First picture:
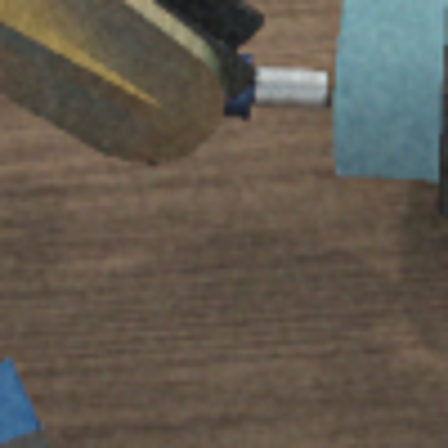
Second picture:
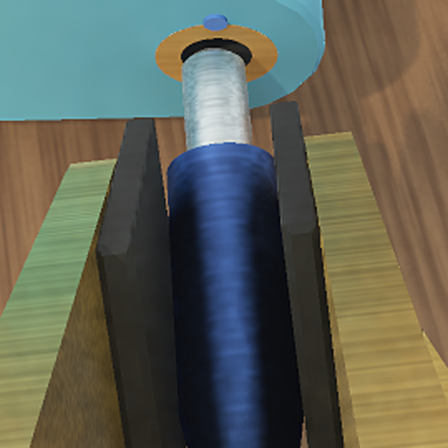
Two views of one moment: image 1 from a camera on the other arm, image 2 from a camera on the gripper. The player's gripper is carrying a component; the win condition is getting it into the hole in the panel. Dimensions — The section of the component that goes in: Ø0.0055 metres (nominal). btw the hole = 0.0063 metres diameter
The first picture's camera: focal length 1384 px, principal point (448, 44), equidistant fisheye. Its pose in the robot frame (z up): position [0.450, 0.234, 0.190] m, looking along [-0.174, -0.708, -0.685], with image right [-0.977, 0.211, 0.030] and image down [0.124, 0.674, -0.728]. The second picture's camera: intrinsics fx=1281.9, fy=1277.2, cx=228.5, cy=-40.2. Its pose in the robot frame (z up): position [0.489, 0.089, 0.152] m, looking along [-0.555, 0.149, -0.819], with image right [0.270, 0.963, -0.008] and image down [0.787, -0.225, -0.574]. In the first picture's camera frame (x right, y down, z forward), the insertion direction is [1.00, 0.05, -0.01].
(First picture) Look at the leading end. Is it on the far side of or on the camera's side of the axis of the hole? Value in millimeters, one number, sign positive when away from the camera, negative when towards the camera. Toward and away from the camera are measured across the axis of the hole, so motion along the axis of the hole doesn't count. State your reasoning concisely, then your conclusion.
The first picture: leading end at (332, 92), hole at (340, 100)
The second picture: leading end at (212, 60), hole at (216, 56)
Let g be the gap along the axis, d the offset away from the first picture's camera, and s the offset downward in the first picture
s ≈ -1.1 mm
In the first picture it looks 1.2 mm out along the axis: 1.0 g - 0.08 d = 1.2
In the second picture it looks -0.3 mm across the axis (right is positive): -0.7 d + 0.72 s = -0.3
Solving: g = 1.1 mm, d = -0.7 mm
Final answer: -0.7

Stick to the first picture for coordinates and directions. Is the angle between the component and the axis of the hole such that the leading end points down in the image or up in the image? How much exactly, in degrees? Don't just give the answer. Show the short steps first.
Leading end at (332, 92)
10 mm back along its center line: (258, 87)
If it were straight, that would be at (259, 88)
The difference has a component of 0.7 px up in the image
At about 7.35 px/mm, that's 0.7 / 7.35 = 0.1 mm
Its rear end leans asin(0.1 / 10) = 1° that way, so its leading end points down in the image
Final answer: Down, 1 deg

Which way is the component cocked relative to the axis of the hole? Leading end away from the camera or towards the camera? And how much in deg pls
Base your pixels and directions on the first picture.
Away, 5 deg
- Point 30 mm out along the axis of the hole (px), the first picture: (126, 89)
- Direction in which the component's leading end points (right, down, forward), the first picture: [0.99, 0.06, 0.08]
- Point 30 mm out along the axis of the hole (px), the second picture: (222, 402)
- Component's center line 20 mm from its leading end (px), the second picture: (230, 273)
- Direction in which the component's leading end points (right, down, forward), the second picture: [-0.08, -0.77, 0.63]
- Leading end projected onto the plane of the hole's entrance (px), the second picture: (212, 49)
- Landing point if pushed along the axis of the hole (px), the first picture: (340, 92)

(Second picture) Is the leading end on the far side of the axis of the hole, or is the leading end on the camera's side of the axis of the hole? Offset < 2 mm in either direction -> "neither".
neither

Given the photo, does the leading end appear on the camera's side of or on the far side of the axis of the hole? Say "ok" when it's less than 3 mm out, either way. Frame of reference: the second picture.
ok
